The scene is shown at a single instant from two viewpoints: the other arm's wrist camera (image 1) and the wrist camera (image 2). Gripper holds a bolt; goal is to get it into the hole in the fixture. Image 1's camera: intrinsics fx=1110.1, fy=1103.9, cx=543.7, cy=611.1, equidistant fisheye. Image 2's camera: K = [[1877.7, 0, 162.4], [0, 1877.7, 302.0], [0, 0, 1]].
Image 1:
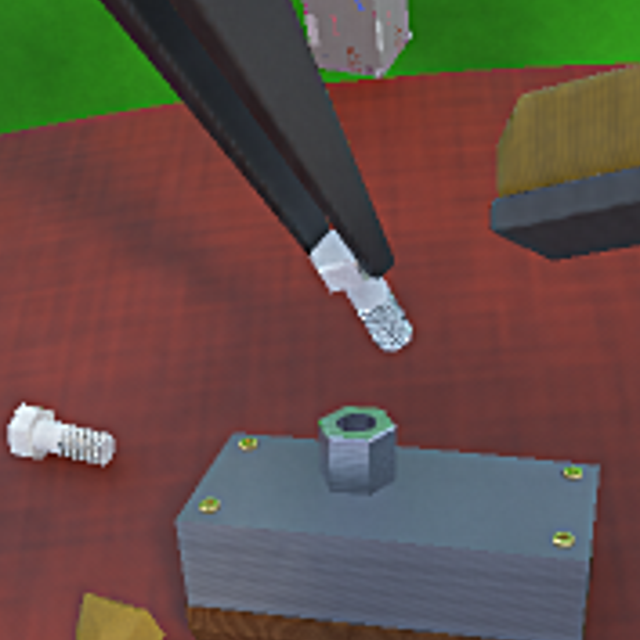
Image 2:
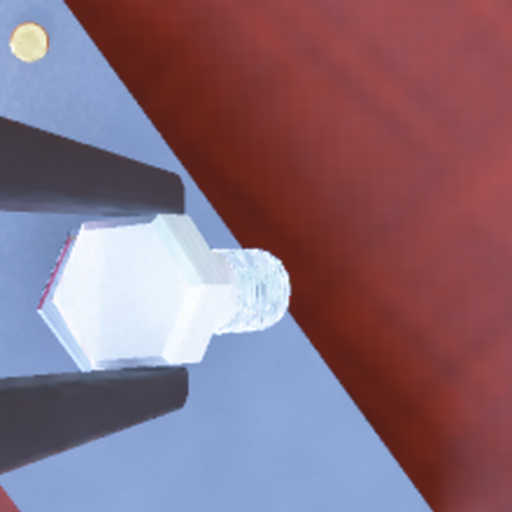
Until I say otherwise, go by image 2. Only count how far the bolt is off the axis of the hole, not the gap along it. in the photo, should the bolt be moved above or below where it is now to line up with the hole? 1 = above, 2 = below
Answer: 2
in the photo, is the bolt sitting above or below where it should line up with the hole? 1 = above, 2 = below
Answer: 1
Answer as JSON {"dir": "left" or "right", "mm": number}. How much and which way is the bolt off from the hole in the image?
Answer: {"dir": "right", "mm": 13.0}
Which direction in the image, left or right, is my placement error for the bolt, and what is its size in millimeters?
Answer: Right, 13.0 mm
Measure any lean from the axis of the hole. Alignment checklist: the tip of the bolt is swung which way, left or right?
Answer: right
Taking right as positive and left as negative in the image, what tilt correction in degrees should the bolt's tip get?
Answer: -28.8°
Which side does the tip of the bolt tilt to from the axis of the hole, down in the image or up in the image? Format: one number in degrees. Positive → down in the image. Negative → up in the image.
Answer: +3.9
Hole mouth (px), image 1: (356, 422)
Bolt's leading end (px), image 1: (395, 338)
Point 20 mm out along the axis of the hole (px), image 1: (354, 333)
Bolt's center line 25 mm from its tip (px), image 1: (343, 250)
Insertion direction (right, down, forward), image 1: [-0.06, 0.79, 0.61]
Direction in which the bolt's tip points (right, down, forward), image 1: [0.31, 0.52, 0.80]
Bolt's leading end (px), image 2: (254, 290)
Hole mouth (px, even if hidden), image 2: (116, 301)
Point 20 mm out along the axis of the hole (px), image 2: (118, 320)
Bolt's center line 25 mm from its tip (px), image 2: (132, 292)
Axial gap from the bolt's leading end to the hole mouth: 14.4 mm
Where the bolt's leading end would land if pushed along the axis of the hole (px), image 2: (242, 278)
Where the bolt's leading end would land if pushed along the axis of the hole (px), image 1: (396, 399)
